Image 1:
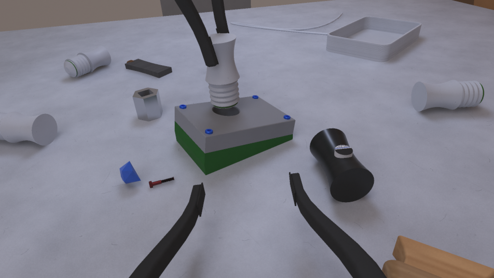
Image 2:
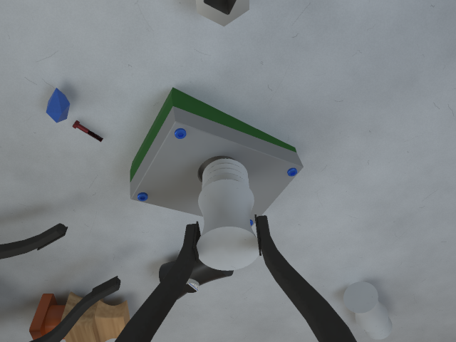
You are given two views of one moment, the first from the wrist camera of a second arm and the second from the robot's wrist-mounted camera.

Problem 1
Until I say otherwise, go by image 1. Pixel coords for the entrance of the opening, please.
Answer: [226, 110]
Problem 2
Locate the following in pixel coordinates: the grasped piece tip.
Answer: [225, 107]
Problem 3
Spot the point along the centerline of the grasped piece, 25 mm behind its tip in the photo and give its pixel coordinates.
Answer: [222, 81]
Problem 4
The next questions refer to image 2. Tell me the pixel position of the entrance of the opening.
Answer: [218, 172]
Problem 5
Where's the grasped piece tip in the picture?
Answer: [224, 169]
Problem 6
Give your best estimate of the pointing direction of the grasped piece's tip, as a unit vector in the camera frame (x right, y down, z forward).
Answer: [-0.03, -0.60, 0.80]
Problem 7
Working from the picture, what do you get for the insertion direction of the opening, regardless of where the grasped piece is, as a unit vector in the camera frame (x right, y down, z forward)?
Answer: [-0.19, -0.67, 0.72]
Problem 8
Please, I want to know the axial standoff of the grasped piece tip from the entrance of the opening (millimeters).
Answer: 1.0
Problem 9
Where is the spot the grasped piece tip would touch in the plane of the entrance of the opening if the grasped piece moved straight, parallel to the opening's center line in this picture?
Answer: [224, 168]
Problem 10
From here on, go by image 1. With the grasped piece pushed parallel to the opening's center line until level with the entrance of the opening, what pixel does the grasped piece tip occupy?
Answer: [225, 108]
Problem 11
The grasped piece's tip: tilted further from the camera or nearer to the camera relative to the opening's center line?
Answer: Further
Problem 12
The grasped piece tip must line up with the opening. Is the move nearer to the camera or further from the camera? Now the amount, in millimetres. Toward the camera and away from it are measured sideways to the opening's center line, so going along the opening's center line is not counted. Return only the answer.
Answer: 4.2 mm nearer
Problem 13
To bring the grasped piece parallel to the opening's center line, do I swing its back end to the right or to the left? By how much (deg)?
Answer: 9.9 degrees right
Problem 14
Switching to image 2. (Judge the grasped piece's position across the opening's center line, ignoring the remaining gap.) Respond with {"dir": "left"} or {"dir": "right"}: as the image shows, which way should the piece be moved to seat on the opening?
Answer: {"dir": "left"}
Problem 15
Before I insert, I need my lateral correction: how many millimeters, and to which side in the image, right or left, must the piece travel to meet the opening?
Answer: 3.8 mm, left
